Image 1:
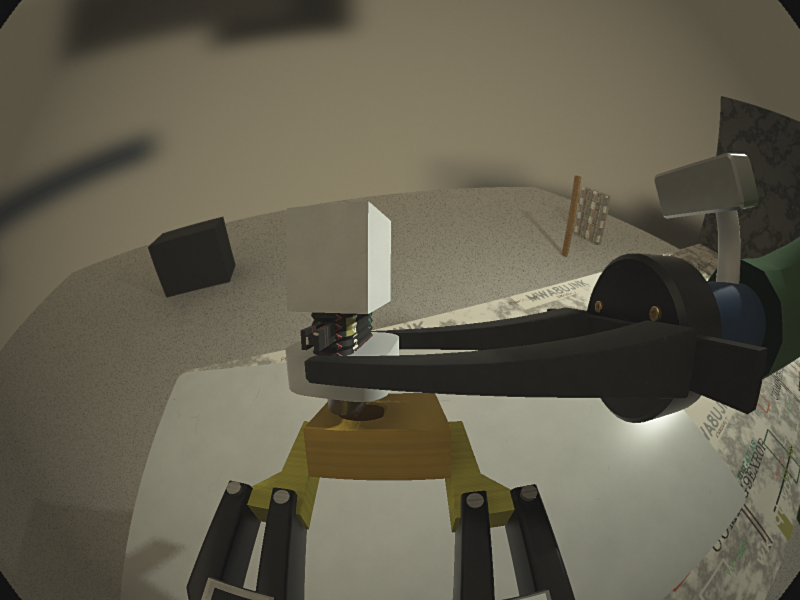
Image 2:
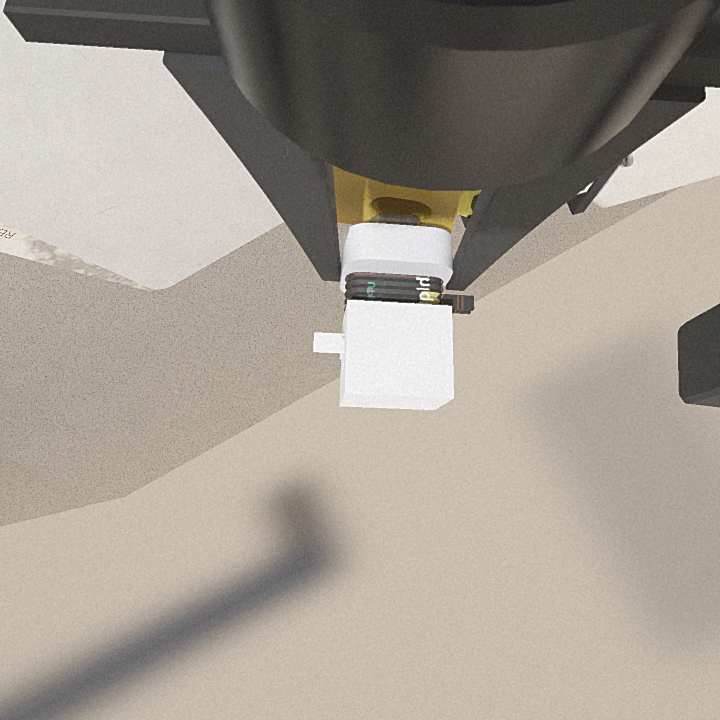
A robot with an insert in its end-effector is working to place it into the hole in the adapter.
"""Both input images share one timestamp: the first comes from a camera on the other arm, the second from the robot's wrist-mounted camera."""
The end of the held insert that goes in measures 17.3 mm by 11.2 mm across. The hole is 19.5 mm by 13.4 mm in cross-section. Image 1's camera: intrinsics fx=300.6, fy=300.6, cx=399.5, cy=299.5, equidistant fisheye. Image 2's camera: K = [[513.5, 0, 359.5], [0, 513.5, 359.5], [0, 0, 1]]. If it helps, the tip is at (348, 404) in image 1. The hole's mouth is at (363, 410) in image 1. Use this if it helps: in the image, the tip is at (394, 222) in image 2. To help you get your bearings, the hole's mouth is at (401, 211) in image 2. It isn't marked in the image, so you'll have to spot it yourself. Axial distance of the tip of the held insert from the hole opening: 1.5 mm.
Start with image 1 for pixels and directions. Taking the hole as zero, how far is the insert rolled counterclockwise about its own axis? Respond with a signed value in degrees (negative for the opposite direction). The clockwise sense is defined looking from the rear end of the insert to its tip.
-8
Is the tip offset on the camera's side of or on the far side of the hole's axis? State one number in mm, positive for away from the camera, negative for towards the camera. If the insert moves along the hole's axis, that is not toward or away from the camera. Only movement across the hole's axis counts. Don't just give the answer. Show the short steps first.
Image 1: tip at (348, 404), hole at (363, 410)
Image 2: tip at (394, 222), hole at (401, 211)
Let g be the gap along the axis, d the offset away from image 1's camera, and s the offset to the right in image 1
s ≈ -4.7 mm
In image 1 it looks 2.2 mm out along the axis: 0.95 g + 0.3 d + 0.01 s = 2.2
In image 2 it looks -1.4 mm across the axis (right is positive): -0.98 d - 0.22 s = -1.4
Solving: g = 1.6 mm, d = 2.5 mm
Answer: 2.5
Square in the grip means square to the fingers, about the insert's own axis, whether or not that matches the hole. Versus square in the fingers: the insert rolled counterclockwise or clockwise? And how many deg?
6° clockwise
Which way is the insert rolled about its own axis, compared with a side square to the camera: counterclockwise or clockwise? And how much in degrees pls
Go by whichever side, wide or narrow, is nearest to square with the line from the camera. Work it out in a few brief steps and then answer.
Across its tip, its midline runs from (333, 402) to (364, 405)
Square to the camera, that would run from (332, 404) to (364, 403)
So it's rolled about 19° clockwise
Answer: 19° clockwise
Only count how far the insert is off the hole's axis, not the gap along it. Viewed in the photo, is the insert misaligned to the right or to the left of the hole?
Left
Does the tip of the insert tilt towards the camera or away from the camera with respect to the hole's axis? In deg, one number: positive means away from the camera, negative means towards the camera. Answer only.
9
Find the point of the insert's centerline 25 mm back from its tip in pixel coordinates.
(345, 330)
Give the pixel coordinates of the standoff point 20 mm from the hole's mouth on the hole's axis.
(361, 349)
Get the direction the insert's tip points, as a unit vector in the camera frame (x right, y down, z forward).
[0.00, 0.99, 0.10]
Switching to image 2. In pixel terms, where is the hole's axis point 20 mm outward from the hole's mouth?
(390, 268)
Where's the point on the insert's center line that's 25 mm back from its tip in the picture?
(394, 292)
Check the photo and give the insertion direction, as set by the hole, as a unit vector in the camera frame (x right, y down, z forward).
[0.19, -0.96, 0.22]
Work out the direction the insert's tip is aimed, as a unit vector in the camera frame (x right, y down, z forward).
[0.02, -0.97, 0.25]
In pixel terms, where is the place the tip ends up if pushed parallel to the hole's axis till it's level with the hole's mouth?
(395, 218)
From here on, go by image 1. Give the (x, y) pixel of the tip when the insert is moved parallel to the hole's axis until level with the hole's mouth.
(348, 408)
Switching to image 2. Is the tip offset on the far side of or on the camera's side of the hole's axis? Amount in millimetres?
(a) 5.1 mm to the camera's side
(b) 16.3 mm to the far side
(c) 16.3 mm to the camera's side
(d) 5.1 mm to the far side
d
